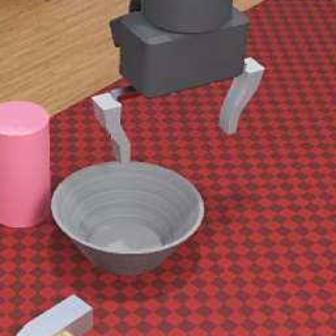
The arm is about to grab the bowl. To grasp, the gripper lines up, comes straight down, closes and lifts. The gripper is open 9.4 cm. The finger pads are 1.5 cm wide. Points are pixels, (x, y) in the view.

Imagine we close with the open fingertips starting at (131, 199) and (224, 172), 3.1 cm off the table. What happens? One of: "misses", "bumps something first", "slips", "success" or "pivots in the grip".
pivots in the grip
